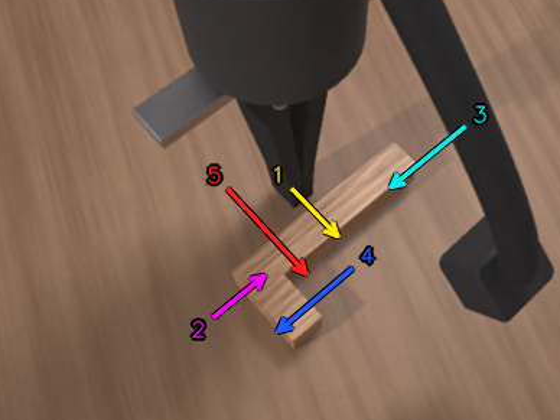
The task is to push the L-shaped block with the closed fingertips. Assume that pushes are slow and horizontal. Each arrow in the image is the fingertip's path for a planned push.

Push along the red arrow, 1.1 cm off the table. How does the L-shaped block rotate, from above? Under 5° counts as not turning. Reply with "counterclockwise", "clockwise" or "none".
counterclockwise
